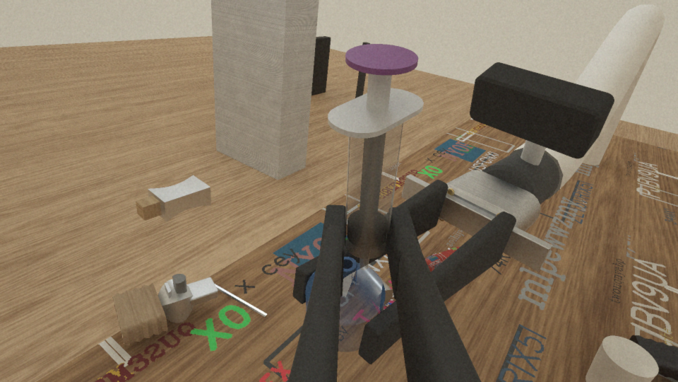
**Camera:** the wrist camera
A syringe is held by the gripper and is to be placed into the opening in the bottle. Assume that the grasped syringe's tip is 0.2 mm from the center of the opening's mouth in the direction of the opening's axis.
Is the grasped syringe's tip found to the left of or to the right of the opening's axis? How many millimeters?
right, 6.7 mm
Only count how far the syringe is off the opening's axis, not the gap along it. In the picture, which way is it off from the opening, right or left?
right
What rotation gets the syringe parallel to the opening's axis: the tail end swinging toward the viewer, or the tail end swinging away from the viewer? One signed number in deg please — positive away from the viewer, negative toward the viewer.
1
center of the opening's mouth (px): (346, 264)
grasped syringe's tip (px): (363, 267)
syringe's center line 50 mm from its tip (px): (372, 159)
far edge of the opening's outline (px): (347, 259)
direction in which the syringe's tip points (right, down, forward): [-0.02, 0.79, 0.61]
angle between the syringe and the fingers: 74 degrees
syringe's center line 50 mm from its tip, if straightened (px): (372, 157)
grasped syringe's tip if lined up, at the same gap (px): (346, 263)
